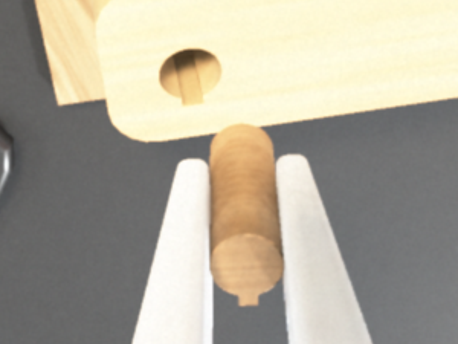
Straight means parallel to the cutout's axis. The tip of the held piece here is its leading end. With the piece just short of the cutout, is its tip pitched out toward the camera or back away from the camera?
Back away from the camera
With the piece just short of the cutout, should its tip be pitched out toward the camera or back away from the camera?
Out toward the camera
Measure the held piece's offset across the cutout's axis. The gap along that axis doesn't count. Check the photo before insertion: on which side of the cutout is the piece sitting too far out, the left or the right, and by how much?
The right, 4.9 mm
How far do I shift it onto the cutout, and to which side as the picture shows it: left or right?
4.9 mm to the left
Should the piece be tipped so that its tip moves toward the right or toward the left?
Its tip should move toward the left.
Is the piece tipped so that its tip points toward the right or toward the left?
Its tip points toward the right.
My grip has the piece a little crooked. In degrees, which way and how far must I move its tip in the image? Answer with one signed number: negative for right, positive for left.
6°
